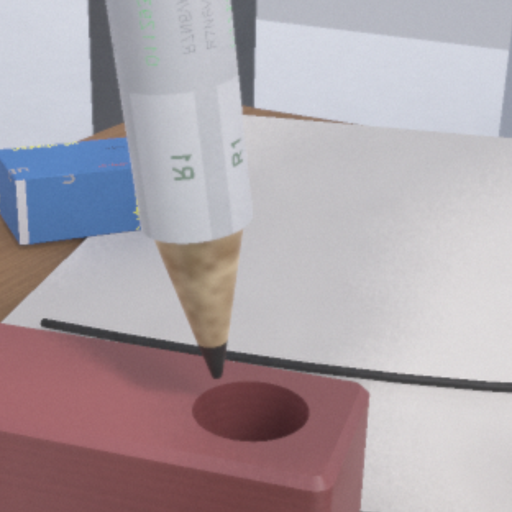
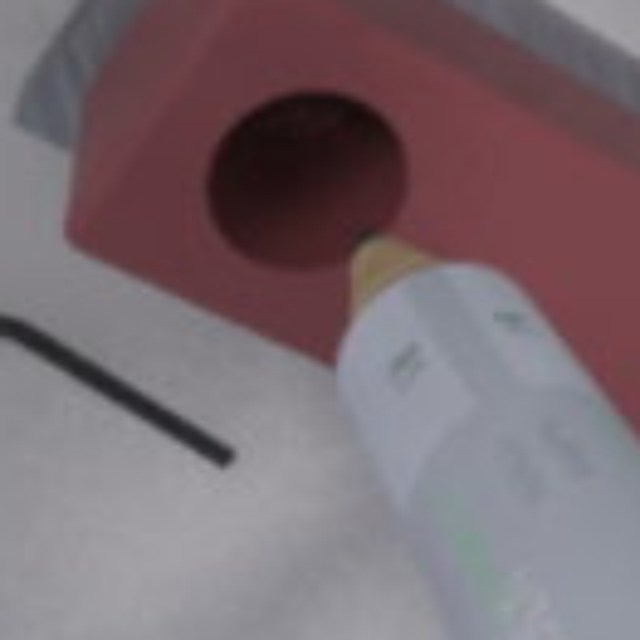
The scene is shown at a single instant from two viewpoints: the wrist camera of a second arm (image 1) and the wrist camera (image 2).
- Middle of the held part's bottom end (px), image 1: (217, 376)
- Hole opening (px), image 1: (250, 410)
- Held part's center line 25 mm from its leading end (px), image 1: (199, 239)
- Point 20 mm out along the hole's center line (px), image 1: (253, 301)
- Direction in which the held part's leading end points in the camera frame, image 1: [0.09, 0.89, 0.44]
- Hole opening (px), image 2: (309, 182)
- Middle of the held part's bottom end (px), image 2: (363, 235)
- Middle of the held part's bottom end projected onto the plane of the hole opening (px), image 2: (358, 217)
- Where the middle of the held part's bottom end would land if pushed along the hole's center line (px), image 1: (216, 401)
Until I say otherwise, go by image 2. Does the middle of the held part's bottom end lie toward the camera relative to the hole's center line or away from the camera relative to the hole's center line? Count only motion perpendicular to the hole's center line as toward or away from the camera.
Away
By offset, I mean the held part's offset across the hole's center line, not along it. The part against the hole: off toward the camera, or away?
away
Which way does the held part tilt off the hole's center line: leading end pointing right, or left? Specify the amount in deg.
7° left
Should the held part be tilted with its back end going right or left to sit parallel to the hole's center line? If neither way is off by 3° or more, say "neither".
Left
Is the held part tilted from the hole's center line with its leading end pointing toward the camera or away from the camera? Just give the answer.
Toward
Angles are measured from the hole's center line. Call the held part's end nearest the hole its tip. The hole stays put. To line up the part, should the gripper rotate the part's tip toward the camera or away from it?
Rotate the tip 2° away from the camera.
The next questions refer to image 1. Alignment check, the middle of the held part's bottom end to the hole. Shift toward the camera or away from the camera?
Toward
